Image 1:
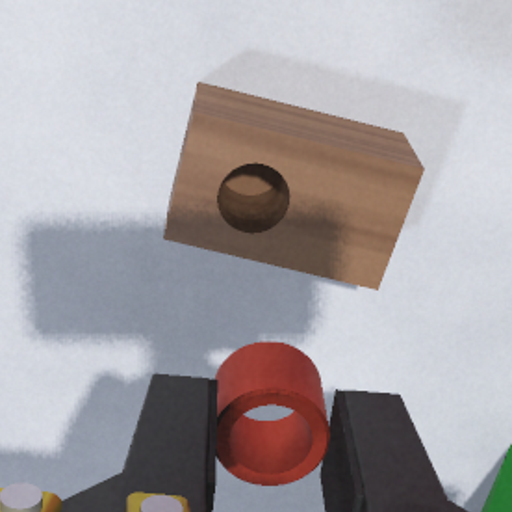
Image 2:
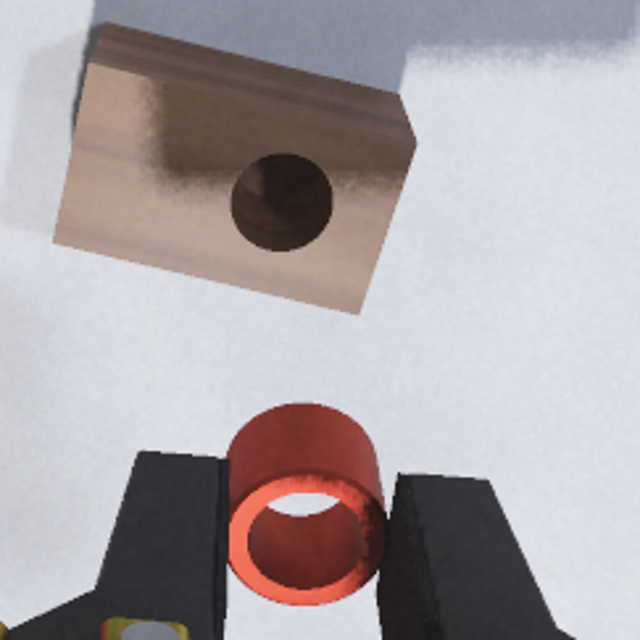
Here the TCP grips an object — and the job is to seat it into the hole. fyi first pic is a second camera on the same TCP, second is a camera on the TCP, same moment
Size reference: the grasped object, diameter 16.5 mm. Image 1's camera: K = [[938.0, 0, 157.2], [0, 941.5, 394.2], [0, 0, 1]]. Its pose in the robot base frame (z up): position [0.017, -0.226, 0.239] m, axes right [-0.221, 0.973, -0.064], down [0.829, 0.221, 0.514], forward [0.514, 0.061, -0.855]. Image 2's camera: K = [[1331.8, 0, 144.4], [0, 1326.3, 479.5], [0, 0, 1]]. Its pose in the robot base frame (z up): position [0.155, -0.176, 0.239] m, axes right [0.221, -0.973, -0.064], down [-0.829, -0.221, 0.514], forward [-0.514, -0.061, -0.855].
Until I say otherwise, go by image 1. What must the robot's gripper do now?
It's lined up and straight, so guide it straight in.
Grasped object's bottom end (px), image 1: (267, 389)
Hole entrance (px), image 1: (253, 198)
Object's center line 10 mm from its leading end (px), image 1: (269, 424)
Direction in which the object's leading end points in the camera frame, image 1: [0.06, -0.51, 0.86]
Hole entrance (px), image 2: (281, 203)
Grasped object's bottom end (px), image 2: (300, 470)
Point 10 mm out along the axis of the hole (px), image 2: (283, 225)
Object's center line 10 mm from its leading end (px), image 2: (304, 520)
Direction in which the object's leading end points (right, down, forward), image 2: [0.06, -0.51, 0.86]
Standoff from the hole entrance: 85.9 mm
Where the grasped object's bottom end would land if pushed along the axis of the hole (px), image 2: (281, 203)
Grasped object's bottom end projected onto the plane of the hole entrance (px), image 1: (253, 199)
